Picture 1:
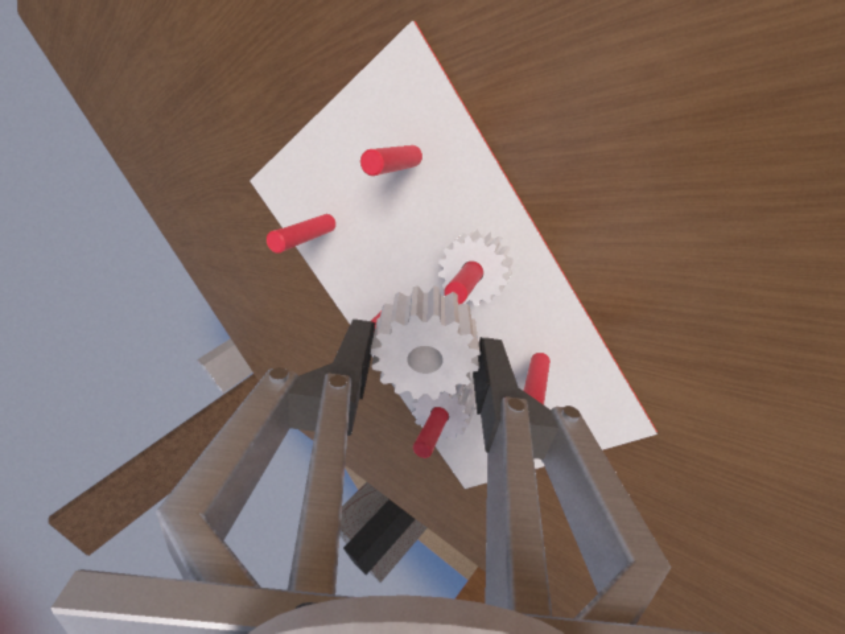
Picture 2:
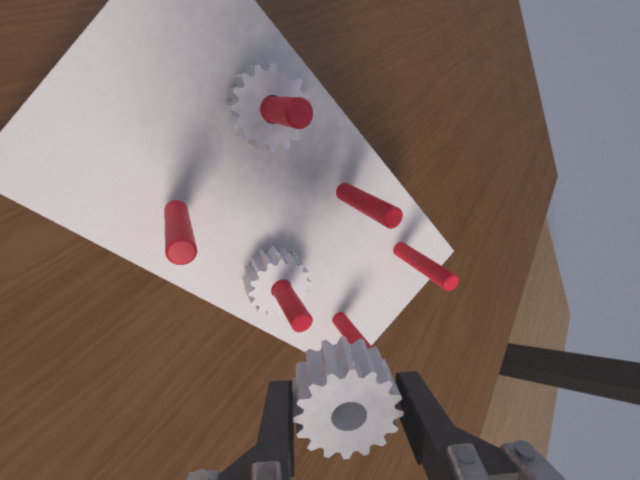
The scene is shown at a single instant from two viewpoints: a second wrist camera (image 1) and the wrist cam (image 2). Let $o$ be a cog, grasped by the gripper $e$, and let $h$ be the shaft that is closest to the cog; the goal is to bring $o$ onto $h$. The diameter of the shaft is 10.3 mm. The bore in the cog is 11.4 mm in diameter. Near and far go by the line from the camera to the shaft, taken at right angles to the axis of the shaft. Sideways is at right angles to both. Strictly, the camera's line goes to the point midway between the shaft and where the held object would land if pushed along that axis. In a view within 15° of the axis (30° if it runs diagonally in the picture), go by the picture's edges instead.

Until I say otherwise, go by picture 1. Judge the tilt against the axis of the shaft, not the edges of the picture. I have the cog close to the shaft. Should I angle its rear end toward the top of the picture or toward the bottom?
Top
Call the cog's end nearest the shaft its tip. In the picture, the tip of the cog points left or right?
left
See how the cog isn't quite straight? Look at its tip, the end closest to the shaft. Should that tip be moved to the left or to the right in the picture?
Right
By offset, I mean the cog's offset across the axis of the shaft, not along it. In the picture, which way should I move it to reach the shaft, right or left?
right
